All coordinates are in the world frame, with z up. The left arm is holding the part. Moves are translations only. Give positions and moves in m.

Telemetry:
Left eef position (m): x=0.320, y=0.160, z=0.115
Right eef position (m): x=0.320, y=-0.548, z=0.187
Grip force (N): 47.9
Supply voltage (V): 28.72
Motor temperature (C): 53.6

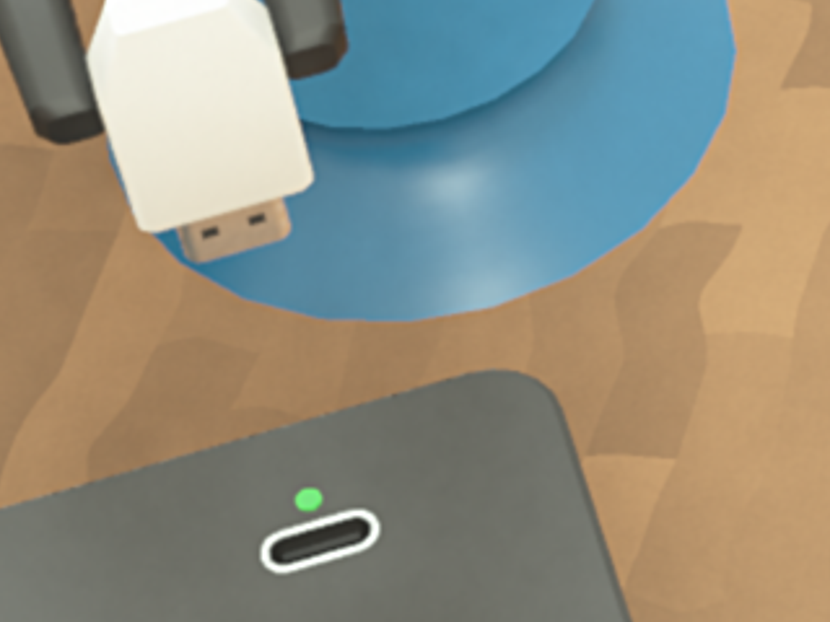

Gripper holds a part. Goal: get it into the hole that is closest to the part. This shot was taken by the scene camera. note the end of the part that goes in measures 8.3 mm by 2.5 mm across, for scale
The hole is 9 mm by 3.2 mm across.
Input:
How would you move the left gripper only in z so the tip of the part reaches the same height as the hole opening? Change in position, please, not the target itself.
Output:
x=0.000, y=0.000, z=-0.041
